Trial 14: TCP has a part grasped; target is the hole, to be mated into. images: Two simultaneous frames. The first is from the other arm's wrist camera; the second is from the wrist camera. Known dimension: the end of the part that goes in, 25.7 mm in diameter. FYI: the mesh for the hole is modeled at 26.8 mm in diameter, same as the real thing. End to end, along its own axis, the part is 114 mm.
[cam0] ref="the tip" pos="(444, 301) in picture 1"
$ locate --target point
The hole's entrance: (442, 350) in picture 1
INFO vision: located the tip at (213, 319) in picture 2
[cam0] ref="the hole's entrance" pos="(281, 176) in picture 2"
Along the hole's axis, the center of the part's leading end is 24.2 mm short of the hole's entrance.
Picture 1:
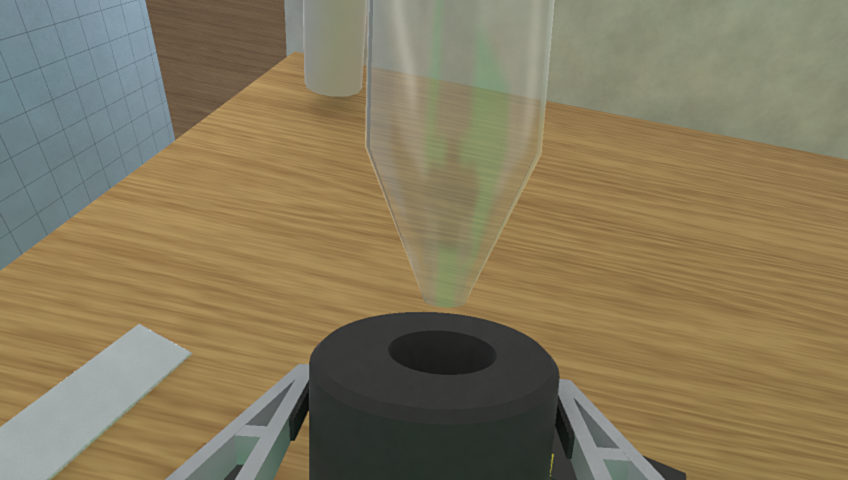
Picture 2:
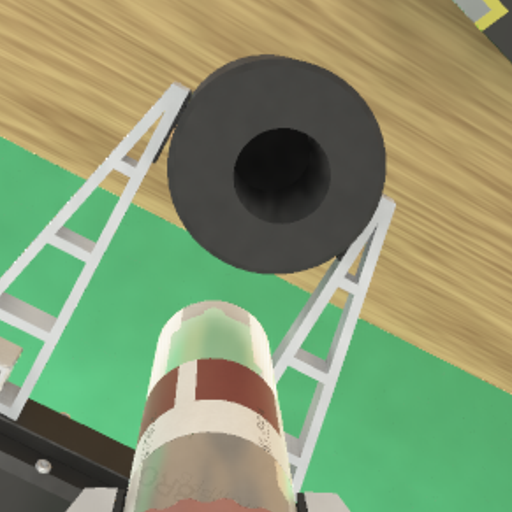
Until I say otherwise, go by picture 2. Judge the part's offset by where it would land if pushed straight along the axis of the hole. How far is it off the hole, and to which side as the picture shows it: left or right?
18 mm to the left

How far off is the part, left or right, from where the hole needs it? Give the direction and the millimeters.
18 mm left

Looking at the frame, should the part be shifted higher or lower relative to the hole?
Higher

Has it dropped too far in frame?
Yes

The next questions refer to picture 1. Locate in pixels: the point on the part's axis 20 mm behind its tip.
(451, 172)

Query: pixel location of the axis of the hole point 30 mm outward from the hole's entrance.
(448, 230)

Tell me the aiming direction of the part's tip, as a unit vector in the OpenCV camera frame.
[-0.04, 0.99, 0.17]

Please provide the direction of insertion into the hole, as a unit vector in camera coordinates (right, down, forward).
[-0.04, 0.99, 0.17]

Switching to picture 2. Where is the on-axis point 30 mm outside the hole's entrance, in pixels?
(291, 197)

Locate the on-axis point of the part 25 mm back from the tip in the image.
(213, 357)

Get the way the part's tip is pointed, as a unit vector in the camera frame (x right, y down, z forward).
[0.02, -0.23, 0.97]

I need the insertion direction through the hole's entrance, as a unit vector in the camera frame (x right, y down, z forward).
[0.02, -0.23, 0.97]

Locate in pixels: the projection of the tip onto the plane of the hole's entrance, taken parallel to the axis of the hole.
(214, 290)

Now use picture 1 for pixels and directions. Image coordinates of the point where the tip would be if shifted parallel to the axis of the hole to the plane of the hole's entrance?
(437, 441)
